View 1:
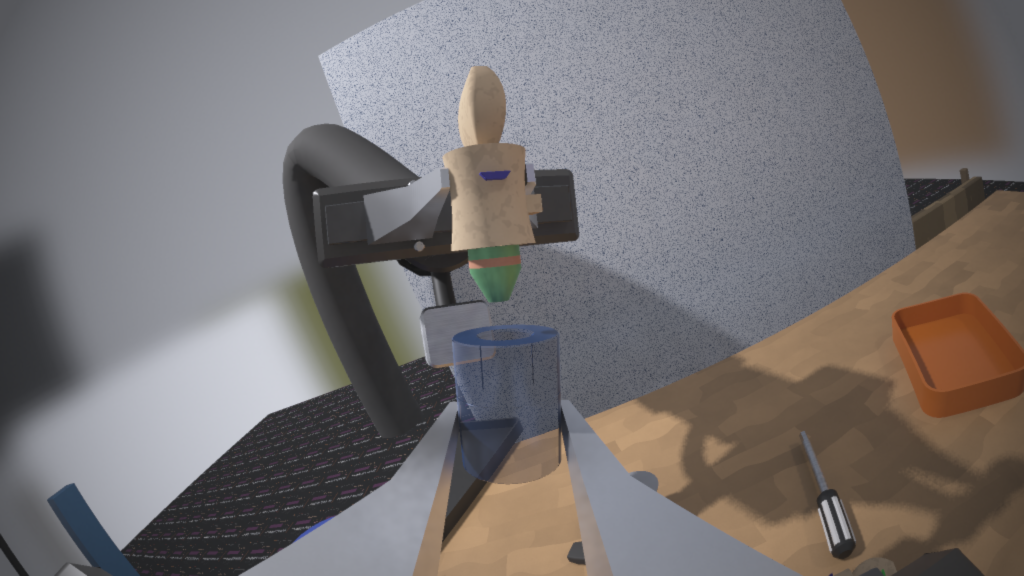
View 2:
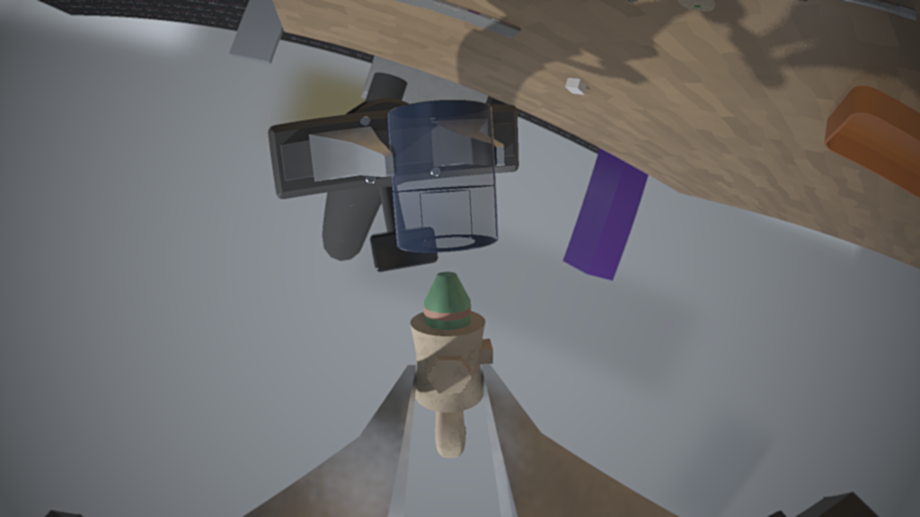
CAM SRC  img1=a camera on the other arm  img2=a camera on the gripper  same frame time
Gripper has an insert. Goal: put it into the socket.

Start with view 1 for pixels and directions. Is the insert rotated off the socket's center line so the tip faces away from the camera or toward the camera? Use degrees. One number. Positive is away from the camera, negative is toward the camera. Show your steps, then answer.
Tip at (498, 300)
50 mm back along its center line: (481, 125)
If it were straight, that would be at (489, 124)
The difference has a component of 0.3 px toward the camera
At about 1.05 px/mm, that's 0.3 / 1.05 = 0.3 mm
Its rear end leans asin(0.3 / 50) = 0° that way
Answer: 0
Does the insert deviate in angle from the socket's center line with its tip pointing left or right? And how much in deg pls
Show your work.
Tip at (498, 300)
50 mm back along its center line: (481, 125)
If it were straight, that would be at (489, 124)
The difference has a component of 8.5 px left
At about 3.54 px/mm, that's 8.5 / 3.54 = 2.4 mm
Its rear end leans asin(2.4 / 50) = 3° that way, so its tip points right
Answer: 3 deg right
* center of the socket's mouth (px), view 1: (505, 334)
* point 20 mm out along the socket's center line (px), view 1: (501, 262)
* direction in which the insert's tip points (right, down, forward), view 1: [0.10, 0.99, 0.10]
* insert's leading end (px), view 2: (446, 274)
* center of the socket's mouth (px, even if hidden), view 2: (448, 242)
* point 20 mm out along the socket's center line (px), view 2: (452, 305)
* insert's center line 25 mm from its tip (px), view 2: (448, 349)
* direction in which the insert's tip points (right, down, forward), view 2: [-0.01, -0.98, -0.22]
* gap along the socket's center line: 9.2 mm
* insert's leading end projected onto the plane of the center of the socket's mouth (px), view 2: (444, 243)
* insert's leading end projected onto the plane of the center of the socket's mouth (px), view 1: (500, 333)
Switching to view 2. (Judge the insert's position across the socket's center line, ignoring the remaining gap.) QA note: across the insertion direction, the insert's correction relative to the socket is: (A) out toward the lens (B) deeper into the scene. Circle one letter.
B
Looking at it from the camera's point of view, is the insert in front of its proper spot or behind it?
front
